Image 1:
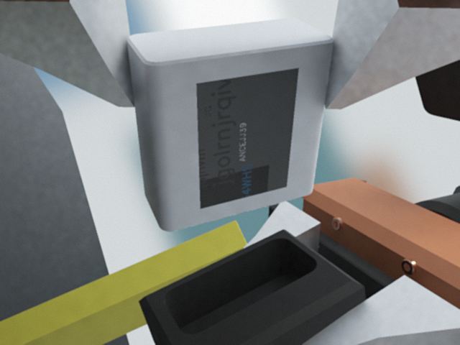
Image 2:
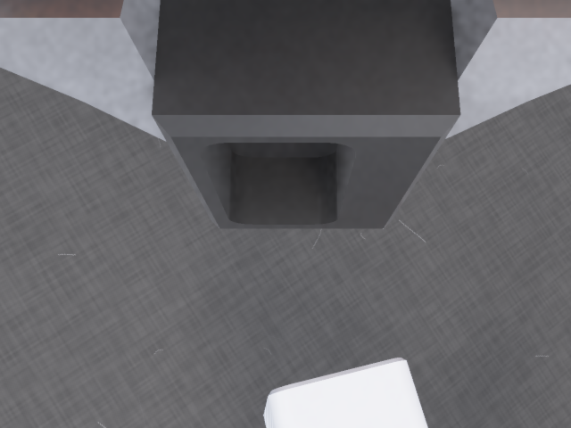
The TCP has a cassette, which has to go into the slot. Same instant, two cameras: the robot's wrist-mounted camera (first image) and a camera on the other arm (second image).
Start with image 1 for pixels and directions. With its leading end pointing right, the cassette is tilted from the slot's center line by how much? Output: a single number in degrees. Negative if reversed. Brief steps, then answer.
Leading end at x=229, y=192
30 mm back along its center line: x=231, y=85
If it were straight, that would be at x=202, y=81
The difference has a component of 25.5 px right
At about 4.37 px/mm, that's 25.5 / 4.37 = 5.8 mm
Its tail end leans asin(5.8 / 30) = 11° that way, so its leading end points left
So: -11

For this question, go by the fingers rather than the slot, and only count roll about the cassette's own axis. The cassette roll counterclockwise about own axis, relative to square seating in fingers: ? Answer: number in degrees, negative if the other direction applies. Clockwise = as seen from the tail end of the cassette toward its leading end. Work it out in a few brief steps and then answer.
Across its leading end, its midline runs from x=153, y=211 to x=296, y=176
Square in the fingers, that would run from x=151, y=192 to x=306, y=193
So it's rolled about 23° counterclockwise
So: +23

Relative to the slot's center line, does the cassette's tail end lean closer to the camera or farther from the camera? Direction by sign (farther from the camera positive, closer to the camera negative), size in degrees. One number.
-11

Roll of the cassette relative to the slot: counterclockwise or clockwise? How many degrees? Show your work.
Across its leading end, its midline runs from x=153, y=211 to x=296, y=176
Matched to the slot, that would run from x=156, y=215 to x=293, y=172
So it's rolled about 5° clockwise
So: 5° clockwise

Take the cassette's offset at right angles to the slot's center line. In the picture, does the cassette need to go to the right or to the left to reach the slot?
It needs to go to the left.

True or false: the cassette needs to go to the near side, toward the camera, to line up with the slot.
False

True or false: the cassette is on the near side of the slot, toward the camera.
True
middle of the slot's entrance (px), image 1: x=240, y=280
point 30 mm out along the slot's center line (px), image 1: x=219, y=194
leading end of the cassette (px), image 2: x=321, y=389
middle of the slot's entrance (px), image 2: x=281, y=192
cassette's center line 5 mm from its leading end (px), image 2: x=330, y=422
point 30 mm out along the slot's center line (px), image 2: x=279, y=370
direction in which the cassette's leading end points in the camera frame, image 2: [-0.24, -0.89, 0.38]
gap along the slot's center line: 32.9 mm
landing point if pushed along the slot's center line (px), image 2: x=319, y=191
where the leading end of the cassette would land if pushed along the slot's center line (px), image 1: x=252, y=291
